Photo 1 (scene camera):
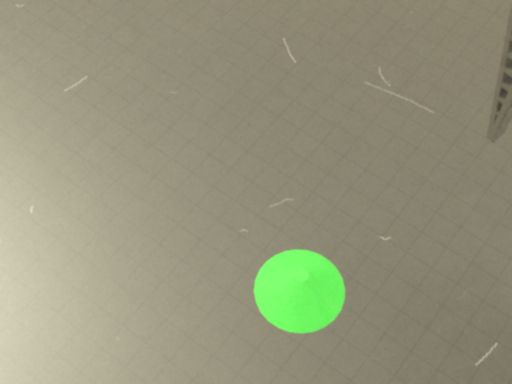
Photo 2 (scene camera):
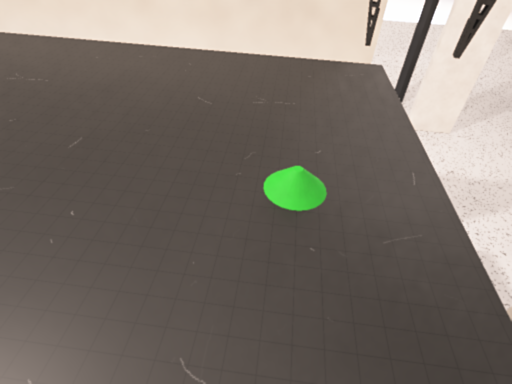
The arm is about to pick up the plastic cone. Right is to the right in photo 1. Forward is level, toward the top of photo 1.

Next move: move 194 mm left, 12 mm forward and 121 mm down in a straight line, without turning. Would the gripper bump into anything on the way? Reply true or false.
true
